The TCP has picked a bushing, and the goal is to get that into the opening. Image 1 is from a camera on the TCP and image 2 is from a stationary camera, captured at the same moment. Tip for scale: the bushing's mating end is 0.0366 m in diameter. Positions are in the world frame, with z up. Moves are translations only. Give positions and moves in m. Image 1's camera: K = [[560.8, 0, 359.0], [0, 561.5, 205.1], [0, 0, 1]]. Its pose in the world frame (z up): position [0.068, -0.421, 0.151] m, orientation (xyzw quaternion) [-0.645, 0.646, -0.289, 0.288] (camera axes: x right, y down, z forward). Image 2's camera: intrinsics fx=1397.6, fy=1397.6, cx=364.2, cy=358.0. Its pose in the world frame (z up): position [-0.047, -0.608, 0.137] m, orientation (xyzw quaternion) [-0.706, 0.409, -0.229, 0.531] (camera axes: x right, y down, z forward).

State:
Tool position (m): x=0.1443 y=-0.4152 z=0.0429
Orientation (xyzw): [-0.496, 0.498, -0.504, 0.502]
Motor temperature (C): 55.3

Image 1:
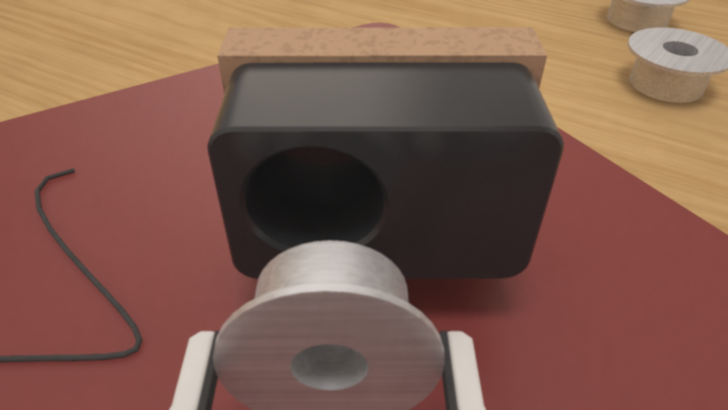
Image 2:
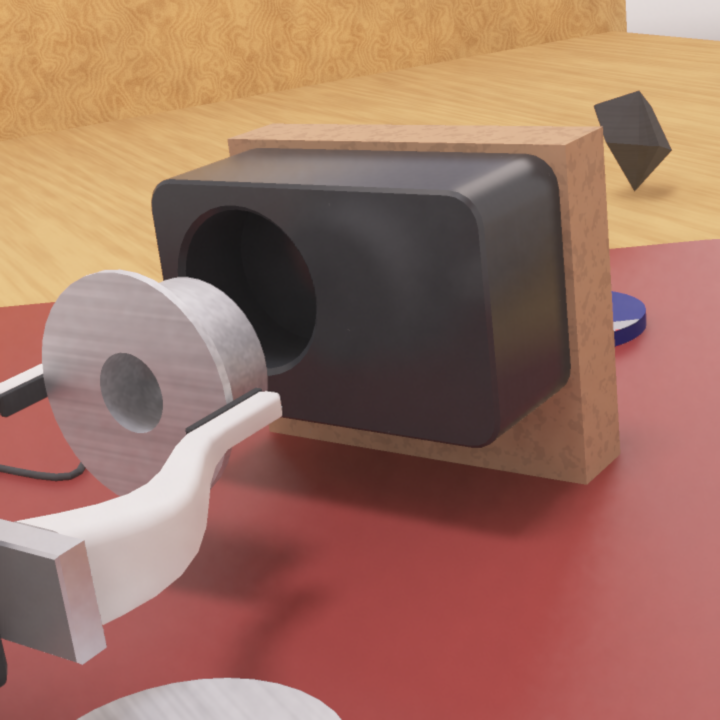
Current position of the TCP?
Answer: x=0.1443 y=-0.4152 z=0.0429

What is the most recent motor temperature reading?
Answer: 55.3 C
